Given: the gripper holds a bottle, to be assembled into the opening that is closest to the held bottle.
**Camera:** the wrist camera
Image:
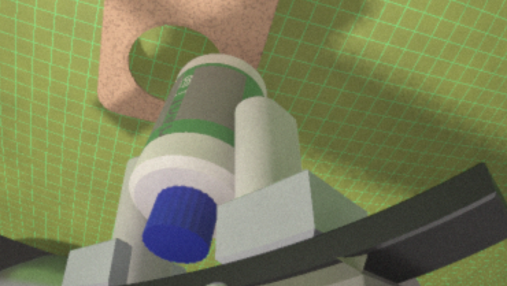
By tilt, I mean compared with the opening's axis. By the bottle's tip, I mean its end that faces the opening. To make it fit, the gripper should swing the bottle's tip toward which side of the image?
Left
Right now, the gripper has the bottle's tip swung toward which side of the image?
Right
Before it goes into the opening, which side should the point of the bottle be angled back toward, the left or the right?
It should be angled back toward the left.
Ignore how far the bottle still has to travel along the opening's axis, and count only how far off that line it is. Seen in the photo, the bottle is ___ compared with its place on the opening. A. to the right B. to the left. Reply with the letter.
A
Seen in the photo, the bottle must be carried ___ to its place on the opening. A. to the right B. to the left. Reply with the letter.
B
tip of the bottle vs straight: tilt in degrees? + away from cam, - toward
+4°
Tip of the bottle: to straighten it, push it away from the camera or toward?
Toward
